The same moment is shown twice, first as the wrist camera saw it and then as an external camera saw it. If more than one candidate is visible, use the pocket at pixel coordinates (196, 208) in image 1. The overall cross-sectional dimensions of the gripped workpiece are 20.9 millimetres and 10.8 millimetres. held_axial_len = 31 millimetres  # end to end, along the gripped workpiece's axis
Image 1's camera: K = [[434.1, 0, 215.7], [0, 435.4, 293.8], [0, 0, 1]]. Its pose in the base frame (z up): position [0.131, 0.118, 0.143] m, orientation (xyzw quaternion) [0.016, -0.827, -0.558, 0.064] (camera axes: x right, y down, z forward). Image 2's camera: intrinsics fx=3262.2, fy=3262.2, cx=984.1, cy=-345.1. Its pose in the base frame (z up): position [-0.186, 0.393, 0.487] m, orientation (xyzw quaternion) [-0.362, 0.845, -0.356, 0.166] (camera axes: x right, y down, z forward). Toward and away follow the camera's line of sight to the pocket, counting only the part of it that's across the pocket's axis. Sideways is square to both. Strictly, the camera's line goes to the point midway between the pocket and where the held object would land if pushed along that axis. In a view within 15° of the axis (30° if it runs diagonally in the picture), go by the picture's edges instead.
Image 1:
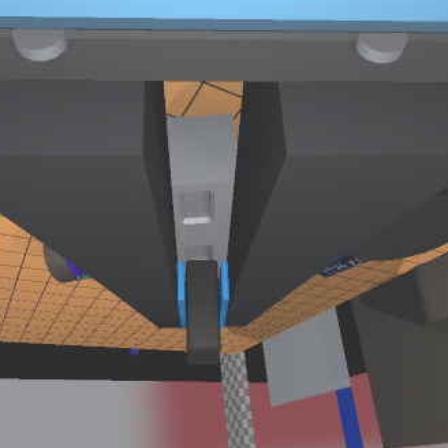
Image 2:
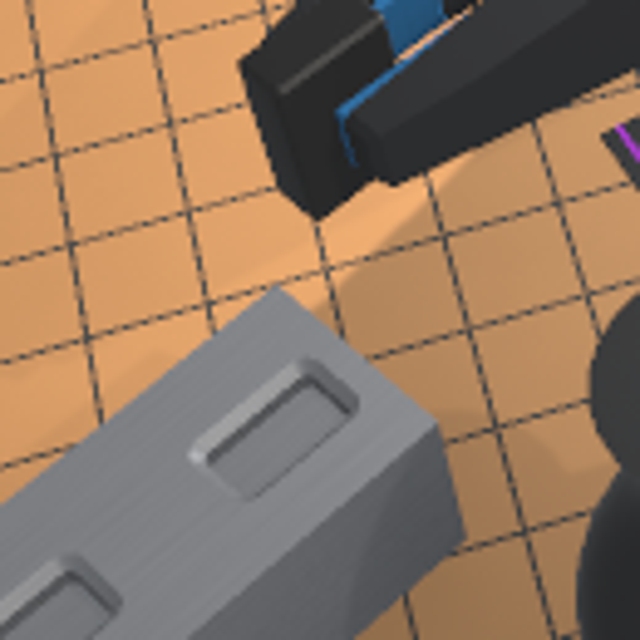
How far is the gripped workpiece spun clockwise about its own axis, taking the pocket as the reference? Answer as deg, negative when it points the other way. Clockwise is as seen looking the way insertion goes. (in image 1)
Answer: 2
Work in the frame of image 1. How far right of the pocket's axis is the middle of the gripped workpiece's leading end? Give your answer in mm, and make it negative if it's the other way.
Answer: 0
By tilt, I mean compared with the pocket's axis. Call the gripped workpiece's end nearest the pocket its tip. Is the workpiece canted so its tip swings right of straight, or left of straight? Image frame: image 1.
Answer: Right
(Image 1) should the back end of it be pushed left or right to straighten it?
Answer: right
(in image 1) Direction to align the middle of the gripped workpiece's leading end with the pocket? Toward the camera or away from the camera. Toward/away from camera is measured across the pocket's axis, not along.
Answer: Away
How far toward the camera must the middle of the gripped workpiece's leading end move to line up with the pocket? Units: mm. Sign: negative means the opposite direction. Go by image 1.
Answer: -25
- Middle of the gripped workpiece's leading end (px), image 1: (201, 271)
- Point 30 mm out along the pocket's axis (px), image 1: (201, 269)
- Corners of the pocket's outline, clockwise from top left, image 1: (181, 194), (209, 192), (210, 220), (184, 222)
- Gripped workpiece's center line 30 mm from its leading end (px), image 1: (203, 354)
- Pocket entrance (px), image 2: (275, 428)
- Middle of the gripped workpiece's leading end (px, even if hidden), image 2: (350, 169)
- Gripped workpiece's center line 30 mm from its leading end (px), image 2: (311, 42)
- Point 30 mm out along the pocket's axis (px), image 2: (241, 320)
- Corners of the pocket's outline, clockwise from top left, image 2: (198, 452), (304, 364), (351, 405), (245, 495)
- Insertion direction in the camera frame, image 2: [0.02, 0.72, 0.69]
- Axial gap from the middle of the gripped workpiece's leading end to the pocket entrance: 43 mm
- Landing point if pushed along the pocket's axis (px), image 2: (390, 328)
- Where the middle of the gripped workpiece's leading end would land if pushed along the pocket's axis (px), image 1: (193, 173)
